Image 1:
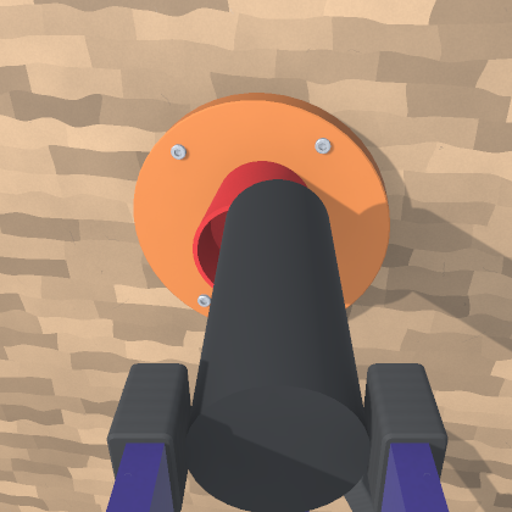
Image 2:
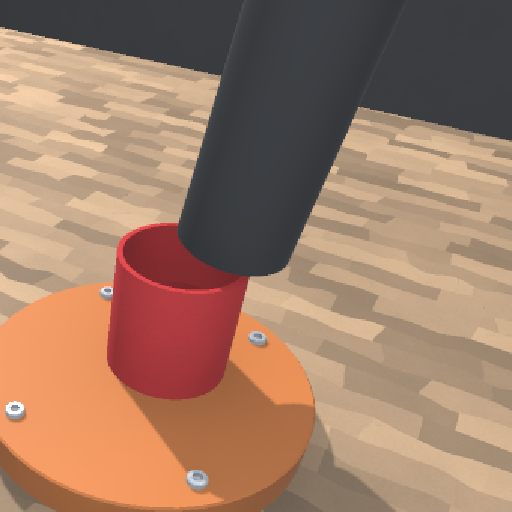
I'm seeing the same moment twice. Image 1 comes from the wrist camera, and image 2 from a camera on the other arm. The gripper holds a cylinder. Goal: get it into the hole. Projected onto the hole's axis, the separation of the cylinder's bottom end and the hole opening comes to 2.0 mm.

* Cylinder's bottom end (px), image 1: (277, 227)
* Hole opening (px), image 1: (248, 255)
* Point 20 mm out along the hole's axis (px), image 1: (237, 291)
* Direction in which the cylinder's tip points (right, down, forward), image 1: [0.00, -0.47, 0.88]
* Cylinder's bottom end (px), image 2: (233, 241)
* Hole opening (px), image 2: (184, 255)
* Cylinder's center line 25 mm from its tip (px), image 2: (265, 155)
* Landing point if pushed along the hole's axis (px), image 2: (231, 247)
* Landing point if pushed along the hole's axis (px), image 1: (278, 224)

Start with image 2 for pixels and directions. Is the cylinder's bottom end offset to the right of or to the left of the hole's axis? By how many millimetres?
11.9 mm right

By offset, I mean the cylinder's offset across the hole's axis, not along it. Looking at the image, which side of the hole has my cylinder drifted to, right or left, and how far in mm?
Right, 11.9 mm

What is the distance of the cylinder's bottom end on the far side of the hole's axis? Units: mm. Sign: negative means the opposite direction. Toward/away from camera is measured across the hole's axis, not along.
8.4

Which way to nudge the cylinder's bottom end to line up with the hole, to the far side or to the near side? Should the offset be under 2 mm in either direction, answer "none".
Near side

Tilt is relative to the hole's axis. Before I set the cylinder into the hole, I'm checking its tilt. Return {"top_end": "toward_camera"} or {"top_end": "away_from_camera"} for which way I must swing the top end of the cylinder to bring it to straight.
{"top_end": "away_from_camera"}

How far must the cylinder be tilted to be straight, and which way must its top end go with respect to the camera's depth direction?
2 degrees, top end away from the camera

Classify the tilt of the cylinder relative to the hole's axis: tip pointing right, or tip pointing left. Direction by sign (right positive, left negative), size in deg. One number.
-6

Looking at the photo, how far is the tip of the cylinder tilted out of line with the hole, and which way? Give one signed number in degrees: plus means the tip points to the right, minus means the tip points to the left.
-6°
